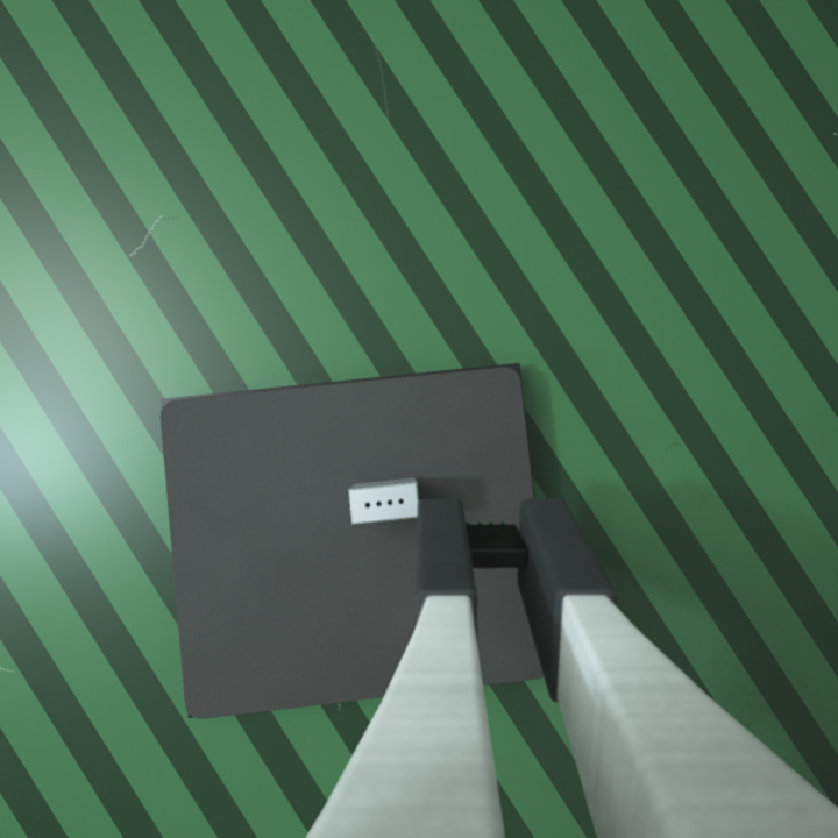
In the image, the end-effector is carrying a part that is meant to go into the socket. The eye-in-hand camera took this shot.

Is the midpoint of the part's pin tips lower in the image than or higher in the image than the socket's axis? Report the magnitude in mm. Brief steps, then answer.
Tip at (485, 524), socket at (384, 503)
Gap along the axis ≈ 7.4 mm
Pushed straight in, it lands at (480, 520)
Its miss has a component of 17.0 px toward the bottom of the picture
Scale that way ≈ 4.42 px/mm
Offset = 17.0 / 4.42 = 3.8 mm
=> Lower, 3.8 mm
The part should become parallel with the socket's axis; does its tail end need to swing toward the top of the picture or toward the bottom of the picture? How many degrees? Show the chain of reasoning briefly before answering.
Tip at (485, 524)
20 mm back along its center line: (496, 555)
If it were straight, that would be at (500, 537)
The difference has a component of 18.5 px toward the bottom of the picture
At about 5.49 px/mm, that's 18.5 / 5.49 = 3.4 mm
Its tail end leans asin(3.4 / 20) = 10° that way, so its tip points toward the top of the picture
=> Up, 10 degrees
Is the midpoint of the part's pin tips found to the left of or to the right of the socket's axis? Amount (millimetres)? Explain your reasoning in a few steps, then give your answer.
Tip at (485, 524), socket at (384, 503)
Gap along the axis ≈ 7.4 mm
Pushed straight in, it lands at (480, 520)
Its miss has a component of 96.0 px right
Scale that way ≈ 4.39 px/mm
Offset = 96.0 / 4.39 = 21.9 mm
=> Right, 21.9 mm
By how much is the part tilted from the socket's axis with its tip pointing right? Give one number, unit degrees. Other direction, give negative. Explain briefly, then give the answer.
Tip at (485, 524)
20 mm back along its center line: (496, 555)
If it were straight, that would be at (500, 537)
The difference has a component of 4.0 px left
At about 5.42 px/mm, that's 4.0 / 5.42 = 0.7 mm
Its tail end leans asin(0.7 / 20) = 2° that way, so its tip points right
=> 2
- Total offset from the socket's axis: 22.2 mm
